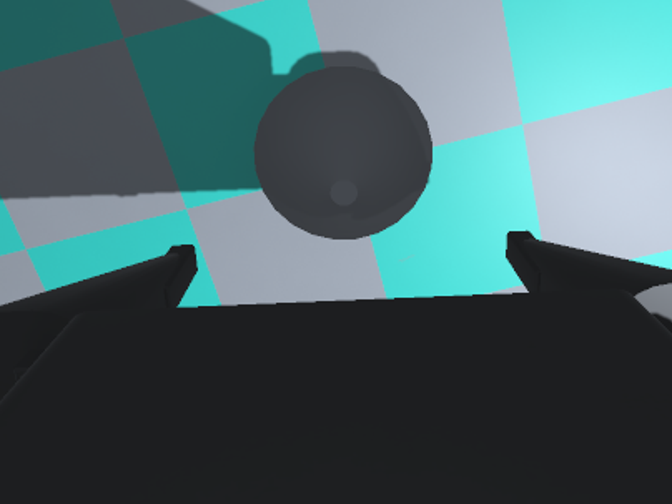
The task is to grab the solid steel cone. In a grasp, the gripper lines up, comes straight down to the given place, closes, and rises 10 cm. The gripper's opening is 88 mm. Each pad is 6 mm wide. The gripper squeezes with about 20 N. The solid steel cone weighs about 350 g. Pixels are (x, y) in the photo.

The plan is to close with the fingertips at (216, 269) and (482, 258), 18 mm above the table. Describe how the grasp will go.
The fingers miss it, and close on air.
